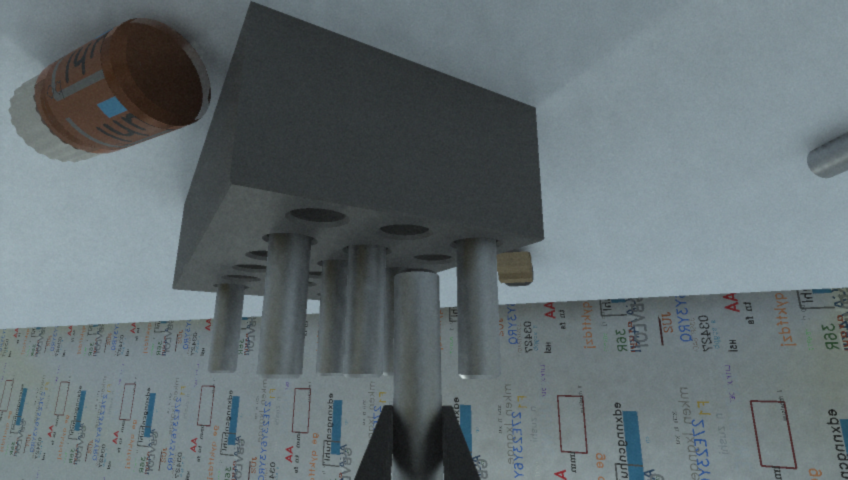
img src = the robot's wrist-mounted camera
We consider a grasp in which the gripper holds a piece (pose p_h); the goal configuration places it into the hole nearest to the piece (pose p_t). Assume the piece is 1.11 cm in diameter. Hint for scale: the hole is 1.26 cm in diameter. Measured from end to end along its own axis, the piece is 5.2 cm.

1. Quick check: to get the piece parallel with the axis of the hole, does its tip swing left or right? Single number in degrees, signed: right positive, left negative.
1

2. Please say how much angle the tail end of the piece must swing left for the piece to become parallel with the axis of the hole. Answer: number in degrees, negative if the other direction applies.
1

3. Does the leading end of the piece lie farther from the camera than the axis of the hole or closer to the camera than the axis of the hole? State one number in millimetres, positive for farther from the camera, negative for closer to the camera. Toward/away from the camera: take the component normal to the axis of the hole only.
-1.2
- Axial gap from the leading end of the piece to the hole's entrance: 10.6 mm
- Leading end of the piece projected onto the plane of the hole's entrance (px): [417, 231]
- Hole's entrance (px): [404, 232]
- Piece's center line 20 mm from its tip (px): [417, 356]
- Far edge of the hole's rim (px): [404, 239]

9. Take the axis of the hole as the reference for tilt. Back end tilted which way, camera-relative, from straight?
Toward the camera.

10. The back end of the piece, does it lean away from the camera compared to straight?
No
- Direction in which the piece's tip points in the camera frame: [-0.01, -0.95, 0.30]

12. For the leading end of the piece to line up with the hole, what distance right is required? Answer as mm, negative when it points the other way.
-3.2

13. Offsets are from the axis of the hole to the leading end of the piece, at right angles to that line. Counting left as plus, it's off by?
-3.2 mm
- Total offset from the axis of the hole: 3.4 mm
